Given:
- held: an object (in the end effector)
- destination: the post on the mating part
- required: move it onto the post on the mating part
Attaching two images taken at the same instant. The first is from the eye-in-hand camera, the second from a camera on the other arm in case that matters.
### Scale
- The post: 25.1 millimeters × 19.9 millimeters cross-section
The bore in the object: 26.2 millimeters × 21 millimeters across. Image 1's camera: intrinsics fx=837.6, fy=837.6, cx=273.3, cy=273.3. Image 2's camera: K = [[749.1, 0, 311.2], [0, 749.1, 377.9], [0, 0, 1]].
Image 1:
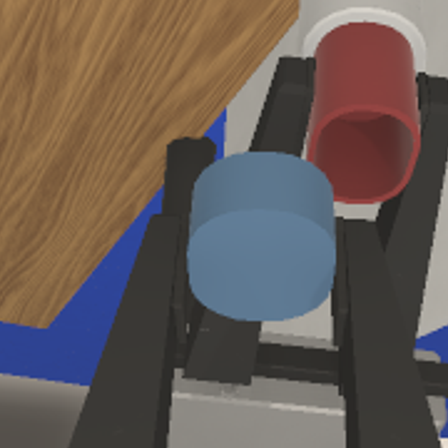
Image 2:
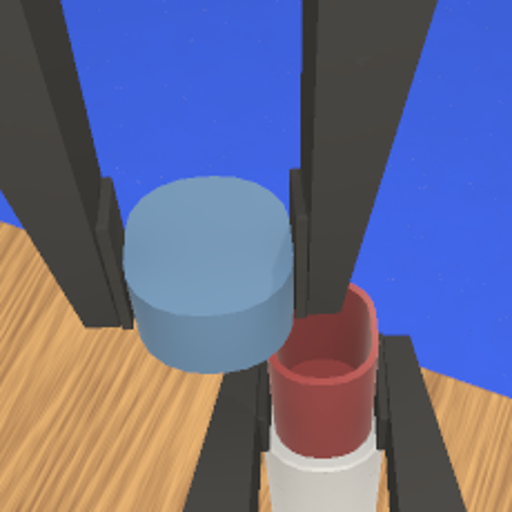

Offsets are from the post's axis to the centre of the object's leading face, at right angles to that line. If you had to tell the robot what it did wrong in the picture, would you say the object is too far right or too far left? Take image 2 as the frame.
I'd say it's too far left.
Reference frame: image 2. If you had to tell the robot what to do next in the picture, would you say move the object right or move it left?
I'd say move it right.
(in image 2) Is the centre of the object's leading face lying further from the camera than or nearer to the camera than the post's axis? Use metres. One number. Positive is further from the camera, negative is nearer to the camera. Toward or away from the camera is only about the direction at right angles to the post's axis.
-0.0029
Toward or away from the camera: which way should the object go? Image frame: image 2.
Away from the camera
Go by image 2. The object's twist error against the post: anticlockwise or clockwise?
The twist error is anticlockwise.
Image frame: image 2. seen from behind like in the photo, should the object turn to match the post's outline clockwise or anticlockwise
clockwise
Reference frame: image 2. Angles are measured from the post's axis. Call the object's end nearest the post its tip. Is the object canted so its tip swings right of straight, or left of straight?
Left
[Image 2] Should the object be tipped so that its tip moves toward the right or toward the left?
Its tip should move toward the right.
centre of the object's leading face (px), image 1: (262, 212)
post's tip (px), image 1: (361, 157)
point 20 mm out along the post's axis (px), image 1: (364, 239)
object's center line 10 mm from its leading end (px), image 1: (261, 255)
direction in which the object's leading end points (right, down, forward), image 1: [0.01, -0.78, 0.62]
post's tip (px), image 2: (321, 328)
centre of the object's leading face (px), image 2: (215, 301)
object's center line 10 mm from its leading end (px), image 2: (210, 256)
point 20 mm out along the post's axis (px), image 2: (321, 245)
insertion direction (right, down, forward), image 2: [0.02, 0.60, 0.80]
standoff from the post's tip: 0.0124 m
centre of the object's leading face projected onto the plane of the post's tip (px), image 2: (224, 349)
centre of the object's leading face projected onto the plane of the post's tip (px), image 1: (266, 163)
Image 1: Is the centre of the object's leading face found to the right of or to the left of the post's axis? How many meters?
left, 0.0177 m
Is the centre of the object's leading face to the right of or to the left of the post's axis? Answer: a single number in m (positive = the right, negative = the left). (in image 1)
-0.0177
